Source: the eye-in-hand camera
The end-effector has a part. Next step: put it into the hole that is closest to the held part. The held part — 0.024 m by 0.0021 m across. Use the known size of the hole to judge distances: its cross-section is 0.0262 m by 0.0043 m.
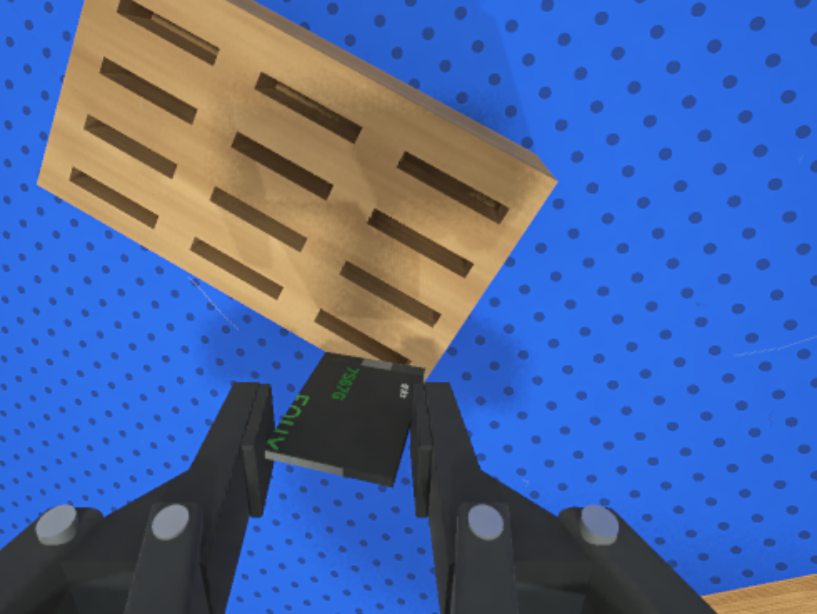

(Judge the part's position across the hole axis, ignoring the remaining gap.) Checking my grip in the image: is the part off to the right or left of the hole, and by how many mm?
Right, 4.7 mm
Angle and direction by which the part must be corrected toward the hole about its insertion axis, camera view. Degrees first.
26.5° clockwise
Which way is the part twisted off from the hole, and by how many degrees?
Counterclockwise, 26.5°
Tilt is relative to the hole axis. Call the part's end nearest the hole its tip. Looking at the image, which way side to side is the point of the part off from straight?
Right
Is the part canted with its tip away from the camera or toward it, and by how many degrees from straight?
Tip toward the camera, 3.8°
